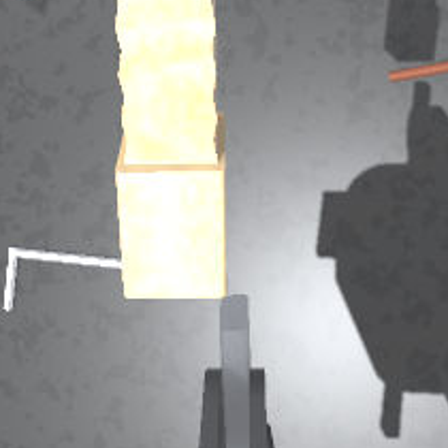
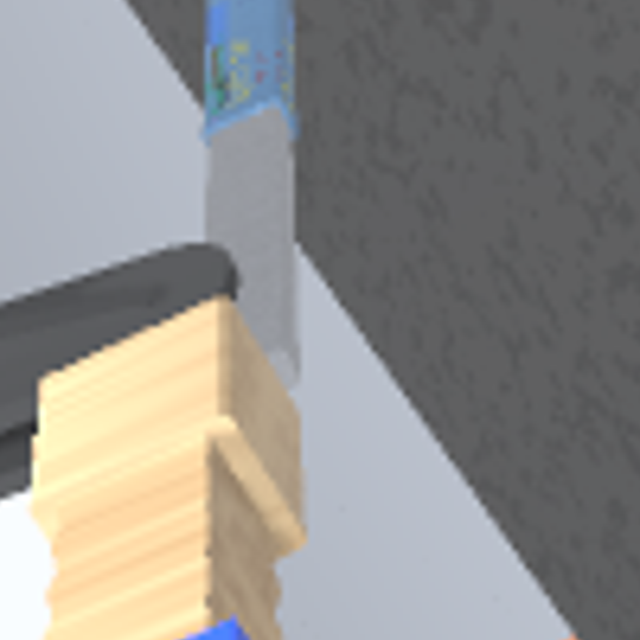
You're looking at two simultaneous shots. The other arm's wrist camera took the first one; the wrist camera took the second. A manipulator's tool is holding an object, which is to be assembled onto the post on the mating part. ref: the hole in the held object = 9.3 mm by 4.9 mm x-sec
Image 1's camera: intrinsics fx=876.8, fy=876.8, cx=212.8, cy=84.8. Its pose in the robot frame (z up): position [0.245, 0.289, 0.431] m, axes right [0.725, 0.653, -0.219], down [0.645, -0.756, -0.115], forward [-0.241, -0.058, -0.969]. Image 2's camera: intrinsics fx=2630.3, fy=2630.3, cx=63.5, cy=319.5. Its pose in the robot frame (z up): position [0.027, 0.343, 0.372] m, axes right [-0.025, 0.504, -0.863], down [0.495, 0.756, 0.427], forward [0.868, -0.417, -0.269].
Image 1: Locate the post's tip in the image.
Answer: (234, 312)

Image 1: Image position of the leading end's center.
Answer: (178, 261)

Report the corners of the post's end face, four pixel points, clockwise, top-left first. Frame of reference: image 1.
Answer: (220, 295), (248, 294), (248, 330), (219, 330)

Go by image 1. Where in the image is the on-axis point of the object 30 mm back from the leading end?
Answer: (170, 69)

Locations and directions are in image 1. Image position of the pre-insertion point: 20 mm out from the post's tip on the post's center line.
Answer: (228, 198)

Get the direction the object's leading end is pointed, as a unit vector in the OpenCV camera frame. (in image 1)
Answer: [0.02, 0.92, 0.39]

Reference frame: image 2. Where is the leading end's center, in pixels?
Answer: (170, 398)

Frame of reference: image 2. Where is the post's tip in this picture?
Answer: (249, 383)

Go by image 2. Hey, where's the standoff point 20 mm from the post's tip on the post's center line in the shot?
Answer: (249, 498)

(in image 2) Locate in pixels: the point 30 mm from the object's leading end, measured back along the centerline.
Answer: (165, 600)

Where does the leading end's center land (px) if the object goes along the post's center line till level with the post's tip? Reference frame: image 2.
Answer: (174, 332)

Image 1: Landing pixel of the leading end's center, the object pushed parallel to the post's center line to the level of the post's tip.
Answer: (183, 328)

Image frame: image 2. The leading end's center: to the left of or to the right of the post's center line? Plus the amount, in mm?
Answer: Left, 6.9 mm

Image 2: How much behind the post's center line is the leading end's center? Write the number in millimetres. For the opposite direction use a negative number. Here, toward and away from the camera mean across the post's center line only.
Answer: -5.0

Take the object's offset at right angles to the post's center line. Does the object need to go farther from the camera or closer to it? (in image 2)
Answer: Farther from the camera, by 5.0 mm.

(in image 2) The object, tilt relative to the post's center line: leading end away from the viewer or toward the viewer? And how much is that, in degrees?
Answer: Toward, 1 degree
